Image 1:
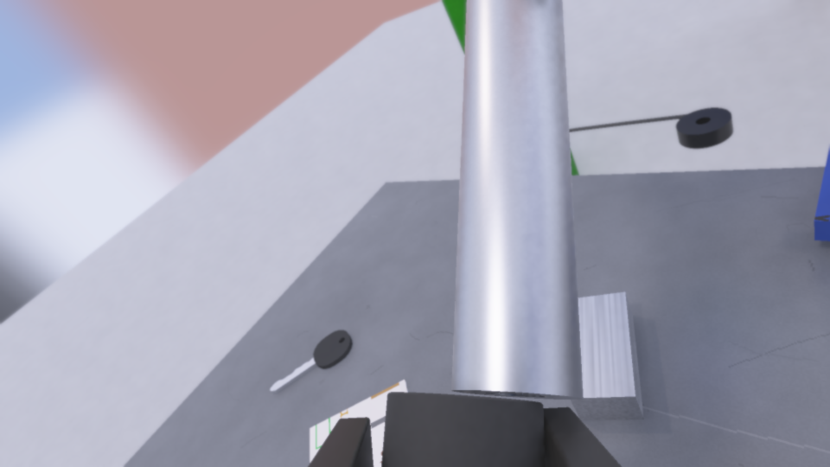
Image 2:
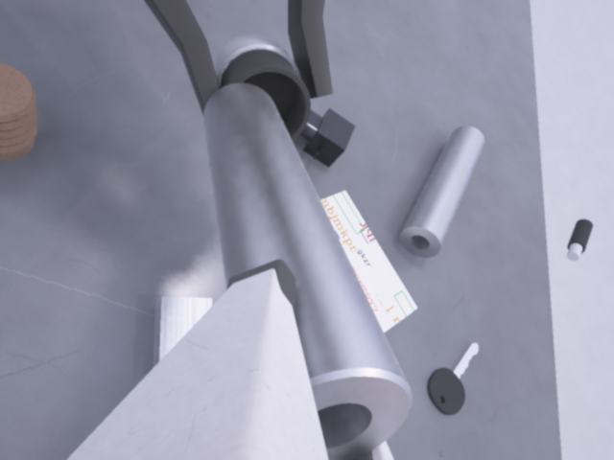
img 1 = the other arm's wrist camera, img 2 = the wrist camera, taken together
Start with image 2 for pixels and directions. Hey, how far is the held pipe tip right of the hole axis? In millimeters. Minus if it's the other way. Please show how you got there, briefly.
Tip at [241, 119], hole at [268, 110]
Gap along the axis ≈ 1.3 mm
Pushed straight in, it lands at [240, 118]
Its miss has a component of 29.3 px left
Scale that way ≈ 2.78 px/mm
Offset = 29.3 / 2.78 = 10.5 mm
Answer: -10.5
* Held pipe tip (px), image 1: [515, 394]
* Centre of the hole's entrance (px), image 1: [464, 397]
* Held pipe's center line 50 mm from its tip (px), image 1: [514, 177]
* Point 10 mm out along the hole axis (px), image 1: [465, 347]
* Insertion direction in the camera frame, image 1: [-0.07, 0.94, -0.35]
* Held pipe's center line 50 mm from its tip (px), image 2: [263, 192]
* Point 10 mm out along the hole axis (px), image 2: [273, 121]
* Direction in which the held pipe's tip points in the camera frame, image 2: [-0.23, -0.59, 0.78]
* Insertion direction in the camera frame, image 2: [-0.23, -0.59, 0.78]
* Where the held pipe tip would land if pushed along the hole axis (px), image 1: [515, 401]
